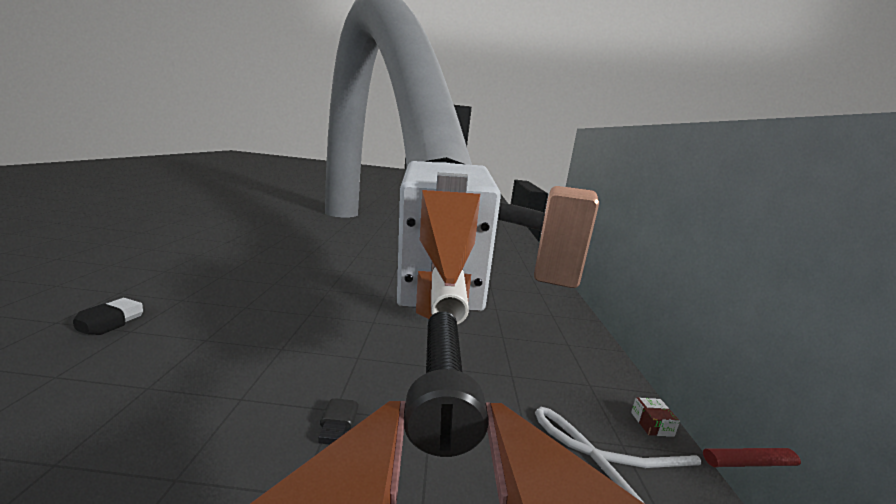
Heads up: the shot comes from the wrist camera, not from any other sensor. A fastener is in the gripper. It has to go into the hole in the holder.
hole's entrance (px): [450, 310]
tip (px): [442, 323]
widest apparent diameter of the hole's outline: 31 px
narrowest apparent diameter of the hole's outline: 26 px
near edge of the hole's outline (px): [449, 297]
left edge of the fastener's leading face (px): [428, 324]
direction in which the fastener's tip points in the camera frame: [0.00, -0.33, 0.94]
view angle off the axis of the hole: 32 degrees
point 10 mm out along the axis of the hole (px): [450, 324]
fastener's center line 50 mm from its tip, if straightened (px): [444, 425]
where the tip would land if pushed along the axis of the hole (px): [442, 312]

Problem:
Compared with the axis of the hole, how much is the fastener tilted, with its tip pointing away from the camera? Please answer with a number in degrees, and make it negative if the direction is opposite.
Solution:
+4

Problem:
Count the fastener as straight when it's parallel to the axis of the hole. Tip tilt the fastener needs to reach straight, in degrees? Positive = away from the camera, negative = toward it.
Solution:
-4°

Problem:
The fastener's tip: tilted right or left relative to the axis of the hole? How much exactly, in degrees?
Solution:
0 degrees

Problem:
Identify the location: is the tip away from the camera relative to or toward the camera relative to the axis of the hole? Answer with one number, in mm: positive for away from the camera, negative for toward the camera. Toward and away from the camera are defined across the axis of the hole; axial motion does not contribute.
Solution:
+0.7
